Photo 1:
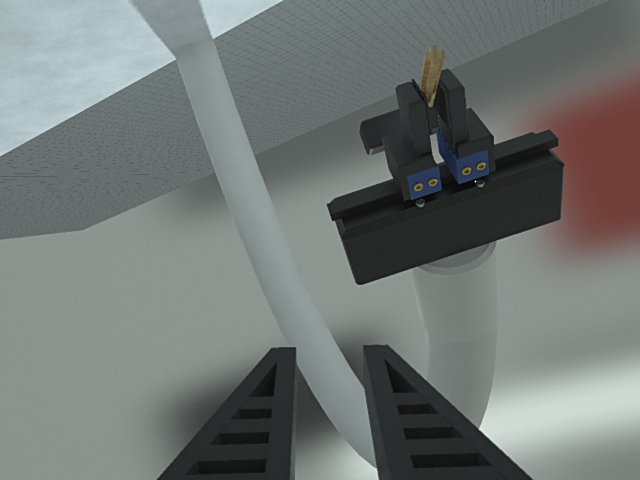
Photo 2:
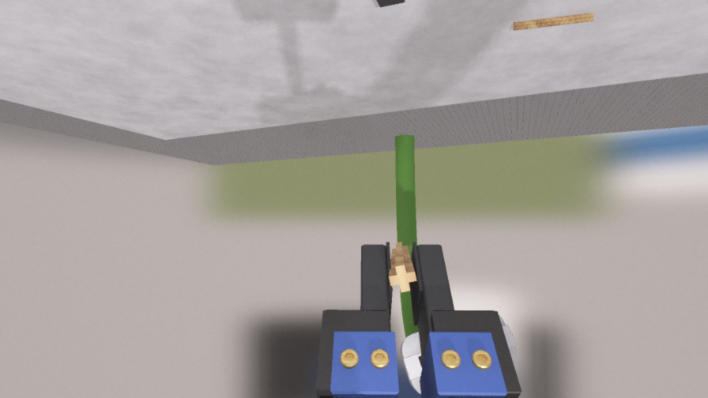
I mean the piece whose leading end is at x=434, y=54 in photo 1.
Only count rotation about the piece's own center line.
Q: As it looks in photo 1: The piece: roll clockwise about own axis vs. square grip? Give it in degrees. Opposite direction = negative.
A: 12

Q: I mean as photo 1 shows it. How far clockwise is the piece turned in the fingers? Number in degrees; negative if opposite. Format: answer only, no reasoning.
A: 12

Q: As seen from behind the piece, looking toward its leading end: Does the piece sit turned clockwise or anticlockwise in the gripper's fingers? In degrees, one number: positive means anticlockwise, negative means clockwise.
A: 12

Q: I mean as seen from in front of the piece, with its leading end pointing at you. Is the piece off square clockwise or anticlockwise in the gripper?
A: Clockwise
